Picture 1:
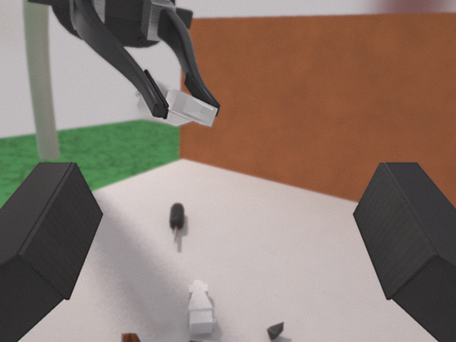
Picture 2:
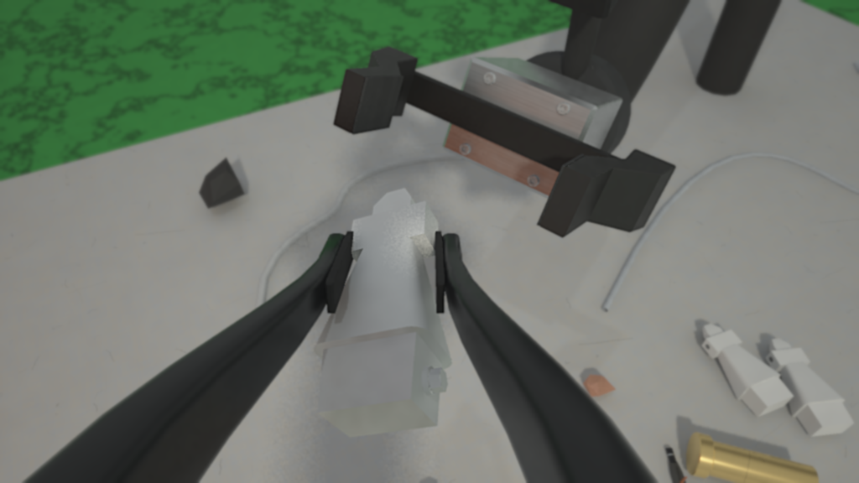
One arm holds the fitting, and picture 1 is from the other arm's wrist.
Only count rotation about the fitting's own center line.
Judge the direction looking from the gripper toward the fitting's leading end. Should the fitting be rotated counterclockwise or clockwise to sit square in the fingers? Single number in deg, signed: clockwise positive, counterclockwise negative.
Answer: 22
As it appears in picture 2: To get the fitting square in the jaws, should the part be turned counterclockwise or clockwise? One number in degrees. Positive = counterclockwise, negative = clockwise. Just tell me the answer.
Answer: -22
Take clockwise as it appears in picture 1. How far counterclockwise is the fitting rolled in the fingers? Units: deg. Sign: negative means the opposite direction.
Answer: -22
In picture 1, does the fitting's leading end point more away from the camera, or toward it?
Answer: toward
